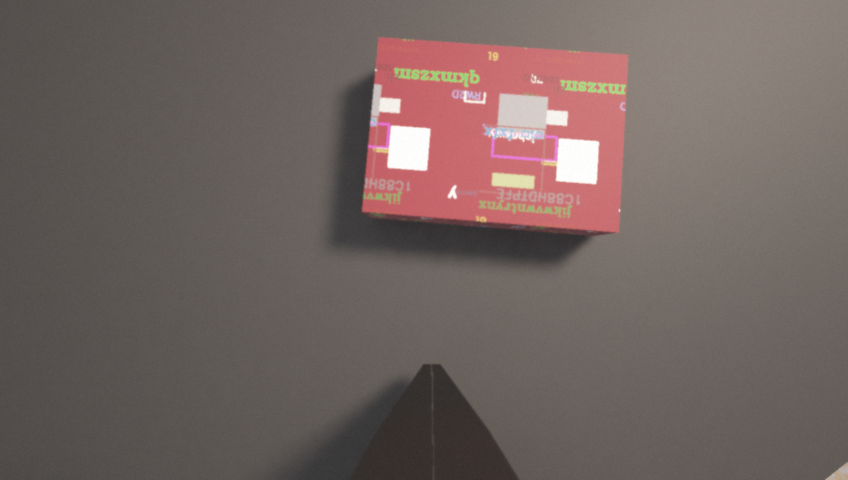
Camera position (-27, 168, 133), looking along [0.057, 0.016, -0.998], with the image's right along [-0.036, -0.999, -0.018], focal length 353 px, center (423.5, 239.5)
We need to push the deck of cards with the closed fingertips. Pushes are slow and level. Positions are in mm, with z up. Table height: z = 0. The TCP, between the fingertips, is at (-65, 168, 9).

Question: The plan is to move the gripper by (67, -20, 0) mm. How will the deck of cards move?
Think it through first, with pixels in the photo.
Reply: The push goes from (431, 371) to (481, 178).
In the photo, it goes mostly up.
The center of mass is at (491, 141).
The push's line passes through the center of mass.
Pushing up, through the center of mass, slides it with almost no turn.
Answer: It slides along with almost no turn.
